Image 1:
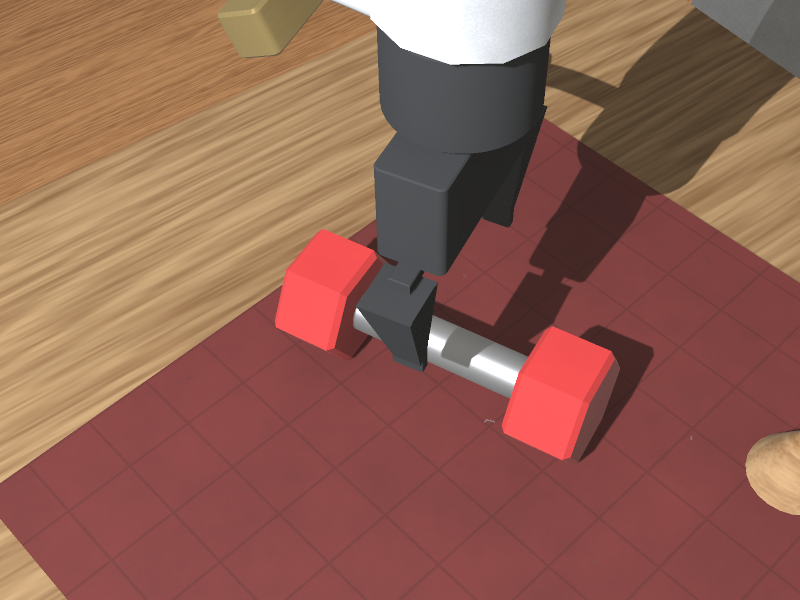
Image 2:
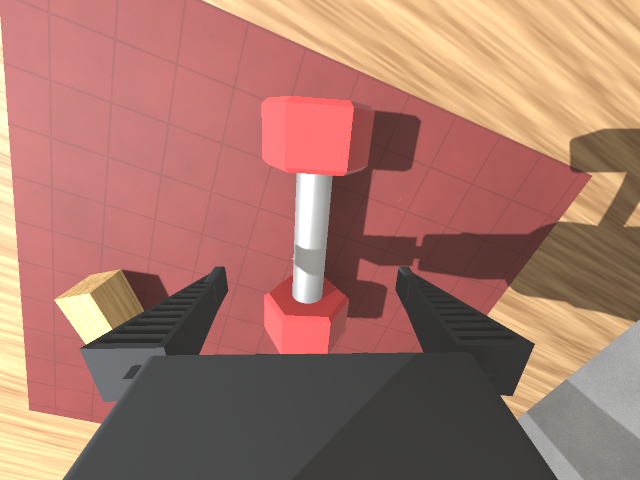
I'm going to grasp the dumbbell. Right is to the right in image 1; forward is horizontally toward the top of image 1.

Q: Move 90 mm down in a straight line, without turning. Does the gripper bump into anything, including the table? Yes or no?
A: Yes
